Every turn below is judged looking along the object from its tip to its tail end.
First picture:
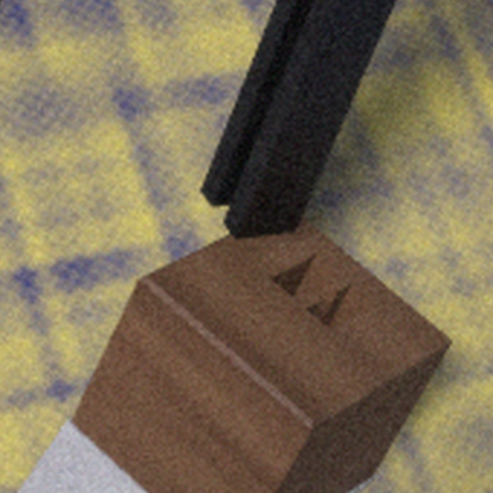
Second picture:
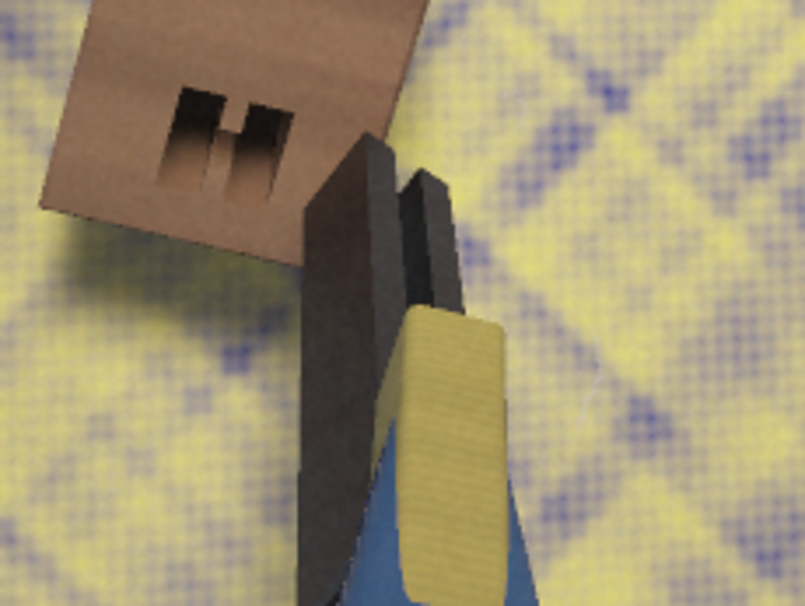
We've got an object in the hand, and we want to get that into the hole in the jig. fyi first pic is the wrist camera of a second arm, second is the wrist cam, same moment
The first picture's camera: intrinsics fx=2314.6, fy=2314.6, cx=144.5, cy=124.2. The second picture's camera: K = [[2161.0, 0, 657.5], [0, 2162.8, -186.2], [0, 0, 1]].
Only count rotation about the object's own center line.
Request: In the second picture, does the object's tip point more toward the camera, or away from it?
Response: Away

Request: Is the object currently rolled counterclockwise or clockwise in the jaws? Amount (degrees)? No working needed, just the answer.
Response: 21° counterclockwise
